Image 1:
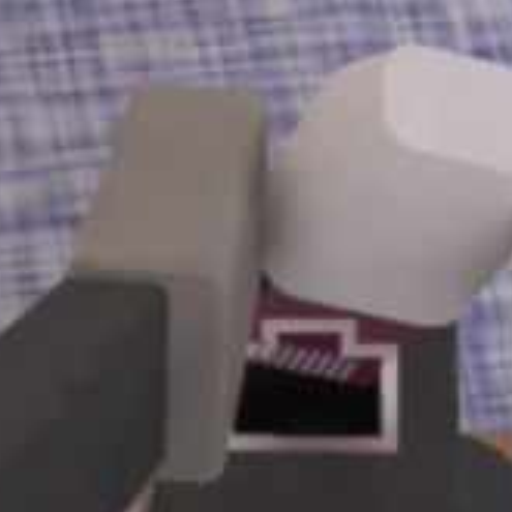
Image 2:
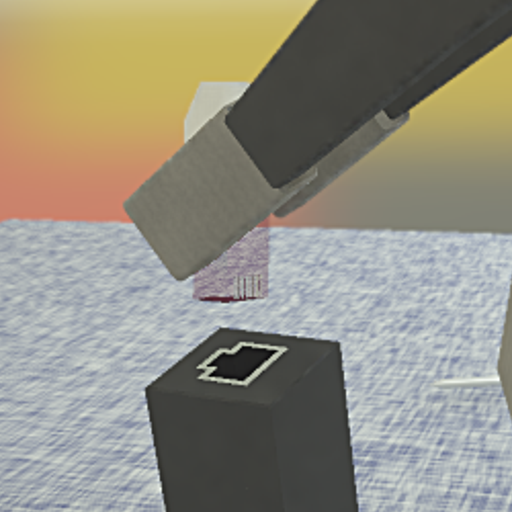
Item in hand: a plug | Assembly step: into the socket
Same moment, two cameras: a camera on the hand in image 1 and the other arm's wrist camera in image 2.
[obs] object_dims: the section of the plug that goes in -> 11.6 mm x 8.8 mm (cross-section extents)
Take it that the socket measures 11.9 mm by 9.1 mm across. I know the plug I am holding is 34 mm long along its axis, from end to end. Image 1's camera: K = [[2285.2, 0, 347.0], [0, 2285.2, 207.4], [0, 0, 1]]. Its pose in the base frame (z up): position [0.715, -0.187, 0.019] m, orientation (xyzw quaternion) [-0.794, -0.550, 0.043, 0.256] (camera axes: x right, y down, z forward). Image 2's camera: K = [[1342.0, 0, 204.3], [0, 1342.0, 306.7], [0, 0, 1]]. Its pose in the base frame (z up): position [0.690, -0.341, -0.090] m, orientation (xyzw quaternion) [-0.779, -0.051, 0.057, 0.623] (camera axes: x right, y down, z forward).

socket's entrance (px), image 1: x=308, y=396
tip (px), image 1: x=297, y=333
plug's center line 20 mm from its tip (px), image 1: x=388, y=211
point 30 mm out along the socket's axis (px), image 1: x=303, y=226
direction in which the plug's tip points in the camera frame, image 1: [-0.33, 0.46, 0.82]
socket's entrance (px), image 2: x=243, y=363
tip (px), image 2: x=230, y=299
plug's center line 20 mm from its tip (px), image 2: x=233, y=174
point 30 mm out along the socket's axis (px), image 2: x=219, y=191
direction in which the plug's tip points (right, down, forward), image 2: [-0.02, 0.99, 0.10]
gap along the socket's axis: 1.18 cm
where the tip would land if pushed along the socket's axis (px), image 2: x=240, y=364
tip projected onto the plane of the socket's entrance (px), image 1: x=299, y=394
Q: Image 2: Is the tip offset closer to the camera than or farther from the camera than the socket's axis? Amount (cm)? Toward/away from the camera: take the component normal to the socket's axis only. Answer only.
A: 0.04 cm closer
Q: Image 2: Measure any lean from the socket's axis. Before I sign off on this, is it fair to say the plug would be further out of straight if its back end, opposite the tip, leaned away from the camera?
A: Yes
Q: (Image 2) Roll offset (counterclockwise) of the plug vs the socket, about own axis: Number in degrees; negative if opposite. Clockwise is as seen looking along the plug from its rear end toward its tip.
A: -4.3
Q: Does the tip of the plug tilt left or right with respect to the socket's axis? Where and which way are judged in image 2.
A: left
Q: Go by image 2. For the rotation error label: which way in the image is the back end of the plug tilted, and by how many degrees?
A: Right, 9.0°
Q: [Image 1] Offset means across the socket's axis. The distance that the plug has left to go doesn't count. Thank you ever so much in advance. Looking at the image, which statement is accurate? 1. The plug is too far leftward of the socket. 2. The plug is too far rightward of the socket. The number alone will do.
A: 1
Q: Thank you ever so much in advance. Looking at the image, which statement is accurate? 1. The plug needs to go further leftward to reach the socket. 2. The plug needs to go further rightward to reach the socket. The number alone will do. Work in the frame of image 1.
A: 2
